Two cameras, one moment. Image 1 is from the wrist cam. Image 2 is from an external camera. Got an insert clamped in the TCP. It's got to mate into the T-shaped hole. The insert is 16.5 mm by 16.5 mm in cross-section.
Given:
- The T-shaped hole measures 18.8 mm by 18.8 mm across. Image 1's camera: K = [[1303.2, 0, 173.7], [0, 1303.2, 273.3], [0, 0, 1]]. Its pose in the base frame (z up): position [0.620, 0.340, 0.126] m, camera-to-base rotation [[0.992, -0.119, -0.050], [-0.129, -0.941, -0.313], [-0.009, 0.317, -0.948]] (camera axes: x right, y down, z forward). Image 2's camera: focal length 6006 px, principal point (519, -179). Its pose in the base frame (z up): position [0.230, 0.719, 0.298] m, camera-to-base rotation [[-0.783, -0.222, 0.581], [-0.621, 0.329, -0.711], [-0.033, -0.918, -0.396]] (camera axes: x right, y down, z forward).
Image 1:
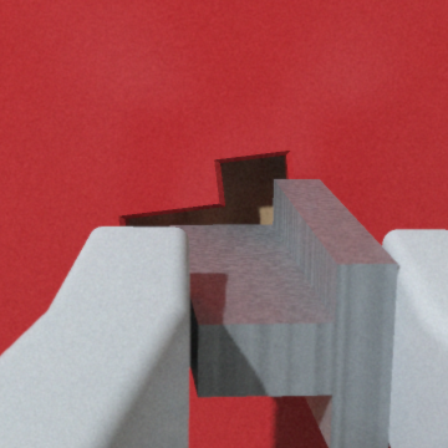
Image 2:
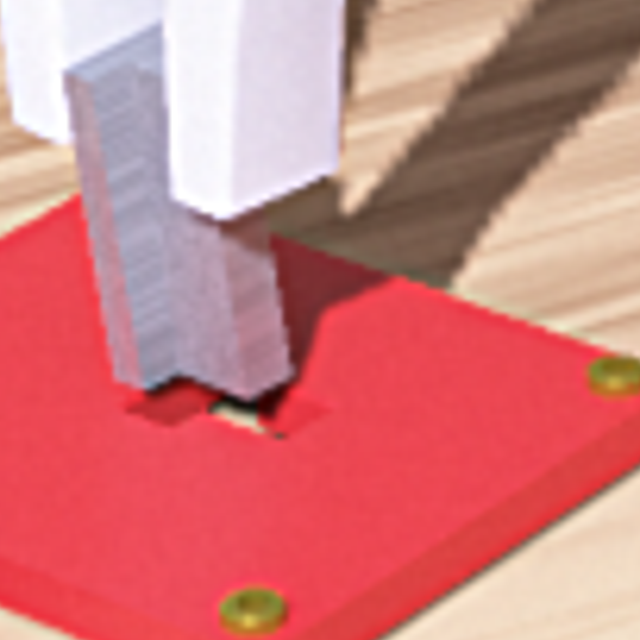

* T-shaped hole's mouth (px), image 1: (212, 247)
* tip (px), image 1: (243, 252)
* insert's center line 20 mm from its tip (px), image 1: (268, 302)
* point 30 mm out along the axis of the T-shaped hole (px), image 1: (218, 345)
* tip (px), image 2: (220, 367)
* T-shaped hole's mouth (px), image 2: (242, 396)
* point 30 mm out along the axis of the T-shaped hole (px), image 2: (228, 147)
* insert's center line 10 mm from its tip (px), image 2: (206, 285)
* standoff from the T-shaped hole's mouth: 0.22 cm
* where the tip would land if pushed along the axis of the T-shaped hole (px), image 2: (221, 385)
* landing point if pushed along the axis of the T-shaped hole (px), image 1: (242, 246)

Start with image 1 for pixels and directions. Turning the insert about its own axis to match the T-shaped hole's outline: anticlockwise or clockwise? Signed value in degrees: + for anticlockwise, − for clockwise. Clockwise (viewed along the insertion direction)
+8

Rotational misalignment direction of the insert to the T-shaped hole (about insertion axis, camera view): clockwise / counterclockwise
clockwise

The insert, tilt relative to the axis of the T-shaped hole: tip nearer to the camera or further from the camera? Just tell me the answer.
further

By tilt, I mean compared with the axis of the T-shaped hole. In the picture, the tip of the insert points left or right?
left

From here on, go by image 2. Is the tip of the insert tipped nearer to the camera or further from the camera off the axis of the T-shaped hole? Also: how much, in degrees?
1 deg nearer

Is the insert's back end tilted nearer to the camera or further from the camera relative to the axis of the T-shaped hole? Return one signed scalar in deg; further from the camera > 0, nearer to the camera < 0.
+1
